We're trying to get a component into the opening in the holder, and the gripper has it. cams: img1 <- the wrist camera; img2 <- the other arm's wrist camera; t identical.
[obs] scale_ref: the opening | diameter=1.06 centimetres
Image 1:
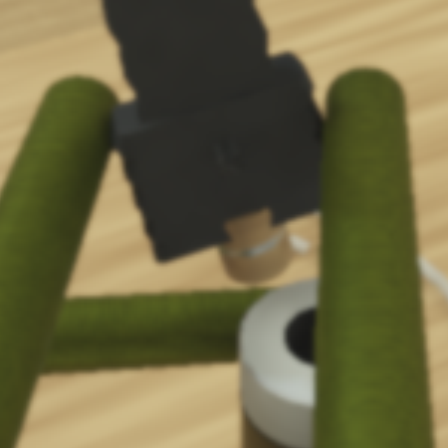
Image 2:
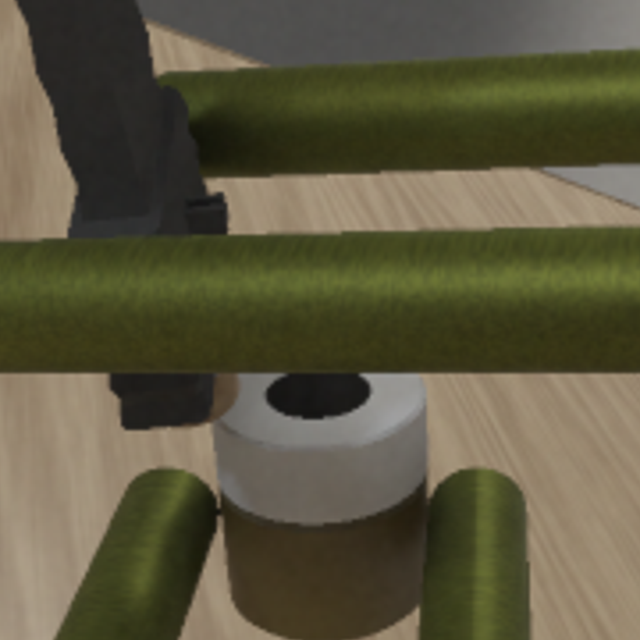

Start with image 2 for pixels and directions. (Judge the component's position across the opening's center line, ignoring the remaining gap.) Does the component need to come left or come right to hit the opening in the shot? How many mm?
Right, 12.1 mm
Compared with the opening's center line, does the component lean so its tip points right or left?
right
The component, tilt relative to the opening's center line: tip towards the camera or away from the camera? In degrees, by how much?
away, 12 degrees
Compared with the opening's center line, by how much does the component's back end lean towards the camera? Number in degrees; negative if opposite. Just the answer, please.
+12
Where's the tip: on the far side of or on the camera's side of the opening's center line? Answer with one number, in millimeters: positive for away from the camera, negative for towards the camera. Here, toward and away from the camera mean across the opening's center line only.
-4.6
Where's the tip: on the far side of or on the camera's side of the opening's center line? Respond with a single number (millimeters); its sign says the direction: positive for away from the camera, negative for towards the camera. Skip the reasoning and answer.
-4.6
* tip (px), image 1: (259, 261)
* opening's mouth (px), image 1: (325, 336)
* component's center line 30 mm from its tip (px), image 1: (200, 67)
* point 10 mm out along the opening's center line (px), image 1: (328, 276)
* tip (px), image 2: (192, 396)
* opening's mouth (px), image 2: (318, 392)
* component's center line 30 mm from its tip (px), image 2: (116, 123)
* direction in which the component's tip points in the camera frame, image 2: [0.07, 0.74, 0.67]
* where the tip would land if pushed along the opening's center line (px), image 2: (195, 426)
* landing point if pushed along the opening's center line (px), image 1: (259, 280)
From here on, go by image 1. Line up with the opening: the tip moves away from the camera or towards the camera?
towards
